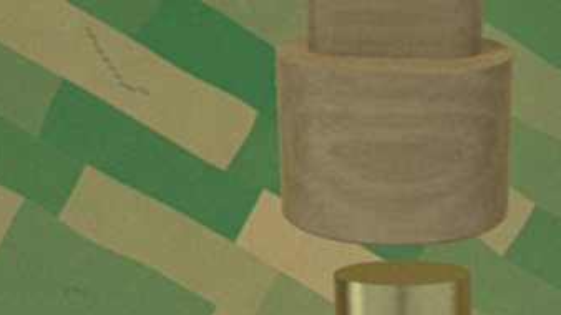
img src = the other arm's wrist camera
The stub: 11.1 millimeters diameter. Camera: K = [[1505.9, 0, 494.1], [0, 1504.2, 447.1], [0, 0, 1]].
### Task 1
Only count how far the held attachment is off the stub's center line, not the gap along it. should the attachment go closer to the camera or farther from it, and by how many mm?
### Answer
closer to the camera, 1.6 mm

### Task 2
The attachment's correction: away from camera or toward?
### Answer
Toward the camera.

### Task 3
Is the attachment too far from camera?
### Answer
Yes

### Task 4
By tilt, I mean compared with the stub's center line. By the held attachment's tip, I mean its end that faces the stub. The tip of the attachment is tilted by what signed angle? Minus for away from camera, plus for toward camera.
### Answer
-8°

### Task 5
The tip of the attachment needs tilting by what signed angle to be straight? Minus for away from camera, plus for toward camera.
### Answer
+8°
